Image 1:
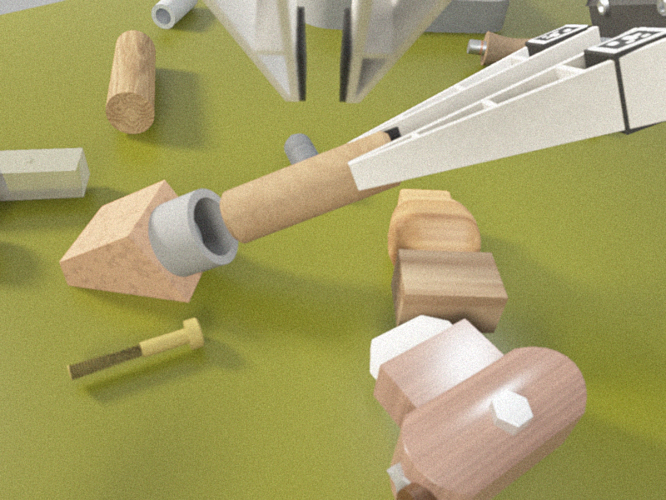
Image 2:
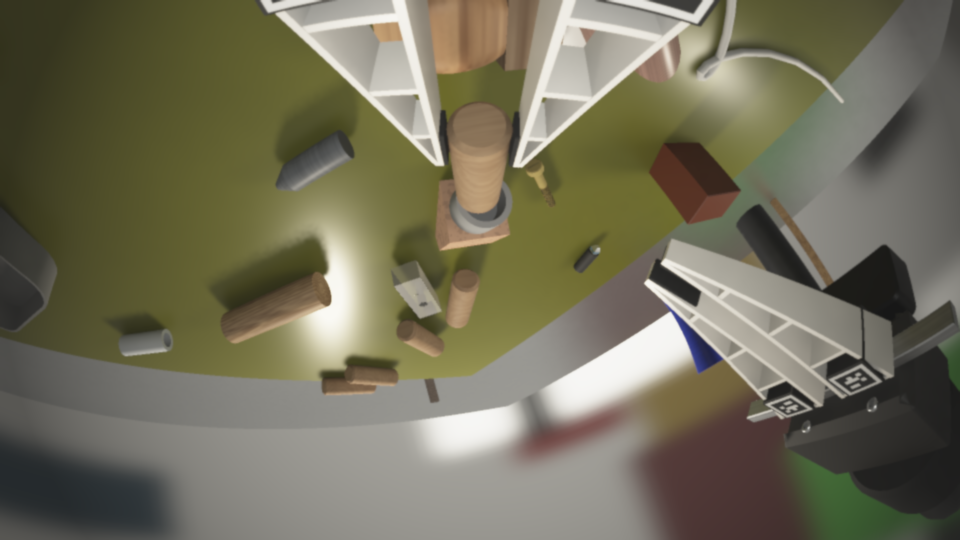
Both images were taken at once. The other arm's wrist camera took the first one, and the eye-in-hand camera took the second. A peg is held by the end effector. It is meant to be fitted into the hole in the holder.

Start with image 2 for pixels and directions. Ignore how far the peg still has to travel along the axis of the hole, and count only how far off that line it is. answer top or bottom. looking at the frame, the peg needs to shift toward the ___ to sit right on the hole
bottom
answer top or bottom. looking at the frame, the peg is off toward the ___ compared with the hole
top
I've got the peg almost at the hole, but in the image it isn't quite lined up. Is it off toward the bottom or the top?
top
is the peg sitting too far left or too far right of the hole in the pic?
too far left
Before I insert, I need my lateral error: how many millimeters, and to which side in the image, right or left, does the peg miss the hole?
4 mm, left
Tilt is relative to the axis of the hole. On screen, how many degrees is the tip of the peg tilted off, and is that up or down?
3.6°, down
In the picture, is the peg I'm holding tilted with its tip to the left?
No
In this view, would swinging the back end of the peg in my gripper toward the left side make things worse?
Yes
